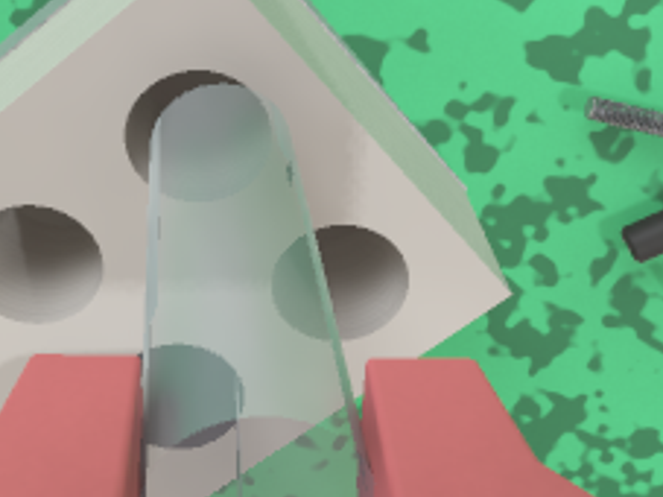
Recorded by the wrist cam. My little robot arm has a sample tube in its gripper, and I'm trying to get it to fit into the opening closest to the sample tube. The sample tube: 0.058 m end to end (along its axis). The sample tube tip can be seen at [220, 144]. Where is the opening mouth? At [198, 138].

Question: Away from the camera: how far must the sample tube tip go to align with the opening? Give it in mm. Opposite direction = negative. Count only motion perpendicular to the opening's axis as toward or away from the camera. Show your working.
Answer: Tip at [220, 144], opening at [198, 138]
Gap along the axis ≈ 4.4 mm
Pushed straight in, it lands at [220, 129]
Its miss has a component of 8.9 px nearer to the camera
Scale that way ≈ 6.82 px/mm
Offset = 8.9 / 6.82 = 1.3 mm
Final answer: 1.3

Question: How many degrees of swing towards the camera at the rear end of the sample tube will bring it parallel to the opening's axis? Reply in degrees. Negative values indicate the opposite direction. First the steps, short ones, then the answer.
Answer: If it were straight, the sample tube would be seen about 27° from end-on
It's seen about 28° from end-on
Its rear end leans 28 - 27 = 1° further from the camera, so its tip points nearer to the camera
Final answer: 1
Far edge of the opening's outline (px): [198, 202]
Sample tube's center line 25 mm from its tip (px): [232, 256]
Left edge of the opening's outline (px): [124, 137]
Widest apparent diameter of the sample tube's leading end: 126 px
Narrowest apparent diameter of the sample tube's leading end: 111 px
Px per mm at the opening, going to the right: 7.6
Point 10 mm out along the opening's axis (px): [197, 174]
